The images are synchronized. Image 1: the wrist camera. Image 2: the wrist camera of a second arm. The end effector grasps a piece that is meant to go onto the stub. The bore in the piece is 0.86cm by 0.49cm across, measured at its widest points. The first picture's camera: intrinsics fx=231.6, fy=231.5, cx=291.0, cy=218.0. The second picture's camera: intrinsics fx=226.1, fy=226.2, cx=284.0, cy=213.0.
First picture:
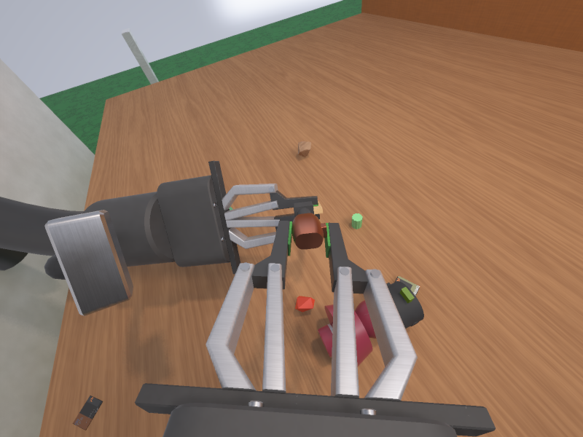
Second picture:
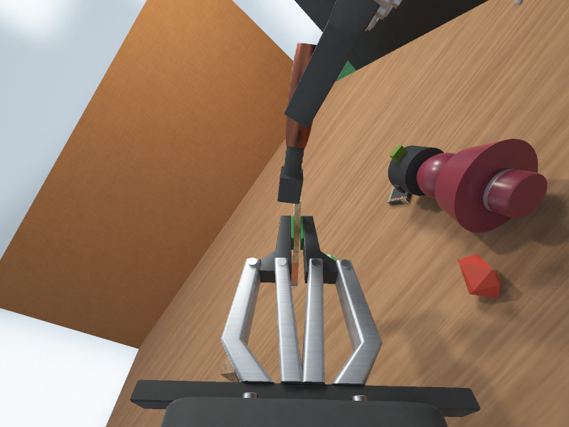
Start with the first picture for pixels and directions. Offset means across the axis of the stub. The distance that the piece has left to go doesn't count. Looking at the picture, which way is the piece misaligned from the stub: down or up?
Up

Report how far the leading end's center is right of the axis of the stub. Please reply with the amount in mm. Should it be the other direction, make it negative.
-13.0

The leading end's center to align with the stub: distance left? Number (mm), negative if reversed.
-13.0

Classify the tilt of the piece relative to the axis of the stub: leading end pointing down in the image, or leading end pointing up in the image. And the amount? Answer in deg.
Up, 6 deg

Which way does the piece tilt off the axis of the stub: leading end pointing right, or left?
Left

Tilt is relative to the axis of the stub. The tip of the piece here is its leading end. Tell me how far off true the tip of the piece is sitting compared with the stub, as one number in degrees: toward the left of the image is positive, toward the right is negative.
2°

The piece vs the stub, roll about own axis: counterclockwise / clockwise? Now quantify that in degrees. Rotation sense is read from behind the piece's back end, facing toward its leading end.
Clockwise, 2 deg

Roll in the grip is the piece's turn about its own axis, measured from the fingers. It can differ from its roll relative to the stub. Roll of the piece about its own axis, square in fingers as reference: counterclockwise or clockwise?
Counterclockwise

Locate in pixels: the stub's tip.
[318, 211]

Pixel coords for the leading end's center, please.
[303, 208]

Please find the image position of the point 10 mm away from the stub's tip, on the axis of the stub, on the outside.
[319, 213]

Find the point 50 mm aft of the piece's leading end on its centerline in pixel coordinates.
[307, 230]

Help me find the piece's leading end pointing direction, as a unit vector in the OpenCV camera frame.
[0.00, -0.31, 0.95]

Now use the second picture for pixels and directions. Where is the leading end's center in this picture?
[288, 196]

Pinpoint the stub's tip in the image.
[297, 197]

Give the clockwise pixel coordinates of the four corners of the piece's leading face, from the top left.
[279, 188], [299, 190], [299, 204], [277, 201]

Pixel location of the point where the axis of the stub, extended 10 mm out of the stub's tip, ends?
[298, 183]

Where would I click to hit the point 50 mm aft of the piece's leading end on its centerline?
[302, 93]

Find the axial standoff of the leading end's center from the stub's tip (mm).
8.4 mm

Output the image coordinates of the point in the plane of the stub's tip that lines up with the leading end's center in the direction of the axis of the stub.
[288, 208]

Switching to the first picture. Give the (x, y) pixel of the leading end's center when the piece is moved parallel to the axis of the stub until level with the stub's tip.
[303, 207]

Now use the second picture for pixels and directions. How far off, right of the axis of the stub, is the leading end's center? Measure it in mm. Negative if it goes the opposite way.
-5.2
